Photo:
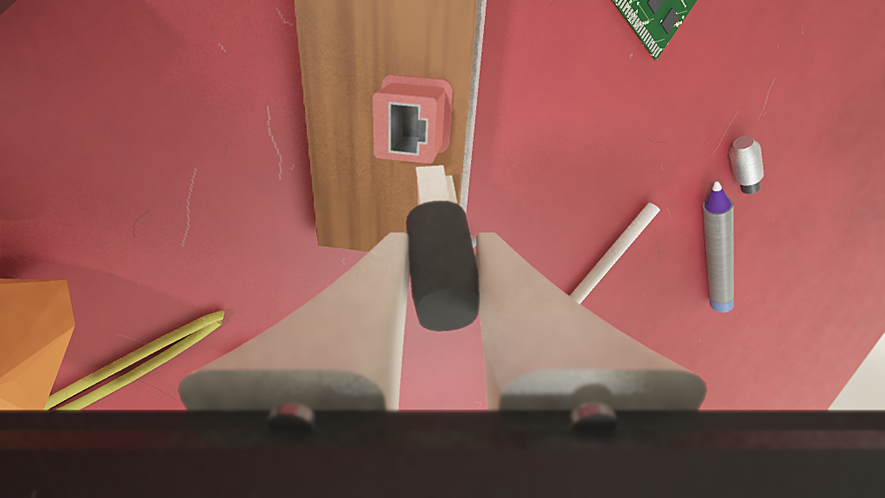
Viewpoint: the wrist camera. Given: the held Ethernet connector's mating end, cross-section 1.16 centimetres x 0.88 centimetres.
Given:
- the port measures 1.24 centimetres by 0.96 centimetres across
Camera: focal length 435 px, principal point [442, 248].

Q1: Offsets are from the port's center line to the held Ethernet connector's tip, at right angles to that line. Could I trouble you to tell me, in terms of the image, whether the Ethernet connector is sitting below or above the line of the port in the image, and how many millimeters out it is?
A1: Below, 10.8 mm
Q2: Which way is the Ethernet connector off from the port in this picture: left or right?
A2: right
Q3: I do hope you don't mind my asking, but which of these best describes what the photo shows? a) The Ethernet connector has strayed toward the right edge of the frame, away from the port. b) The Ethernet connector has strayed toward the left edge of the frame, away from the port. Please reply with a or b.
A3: a
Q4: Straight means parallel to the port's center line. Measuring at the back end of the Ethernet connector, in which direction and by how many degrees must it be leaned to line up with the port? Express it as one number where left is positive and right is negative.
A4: +14.3°
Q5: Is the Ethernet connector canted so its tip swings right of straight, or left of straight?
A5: Left
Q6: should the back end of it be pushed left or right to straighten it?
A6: left
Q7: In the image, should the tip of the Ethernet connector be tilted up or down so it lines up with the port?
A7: down
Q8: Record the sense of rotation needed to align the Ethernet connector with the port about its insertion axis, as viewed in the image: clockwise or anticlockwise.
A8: clockwise
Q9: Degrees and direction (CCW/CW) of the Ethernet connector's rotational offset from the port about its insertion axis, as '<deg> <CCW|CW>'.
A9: 2.4 CCW
